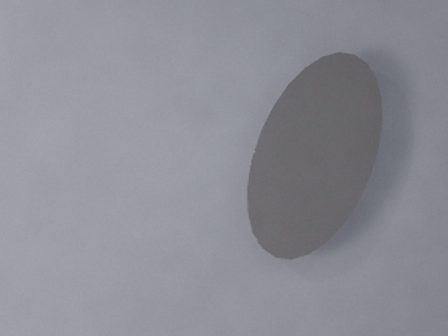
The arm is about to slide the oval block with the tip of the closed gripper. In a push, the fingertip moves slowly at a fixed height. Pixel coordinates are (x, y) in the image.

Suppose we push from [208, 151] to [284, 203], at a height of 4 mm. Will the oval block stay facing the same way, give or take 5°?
No.

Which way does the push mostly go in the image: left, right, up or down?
right
